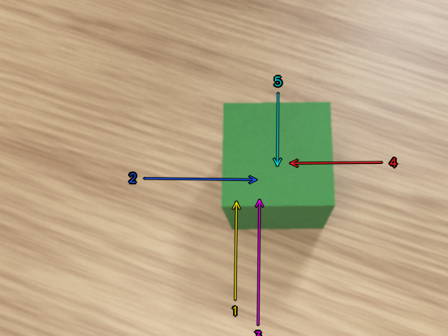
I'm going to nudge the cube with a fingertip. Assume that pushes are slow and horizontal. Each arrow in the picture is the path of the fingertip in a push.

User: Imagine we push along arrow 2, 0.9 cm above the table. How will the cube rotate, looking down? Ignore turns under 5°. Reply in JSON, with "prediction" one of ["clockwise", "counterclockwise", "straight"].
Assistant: {"prediction": "straight"}

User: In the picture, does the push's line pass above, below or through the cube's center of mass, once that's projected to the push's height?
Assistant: Through it

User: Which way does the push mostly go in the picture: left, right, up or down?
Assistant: right

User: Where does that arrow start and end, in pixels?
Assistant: From (144, 178) to (256, 179)
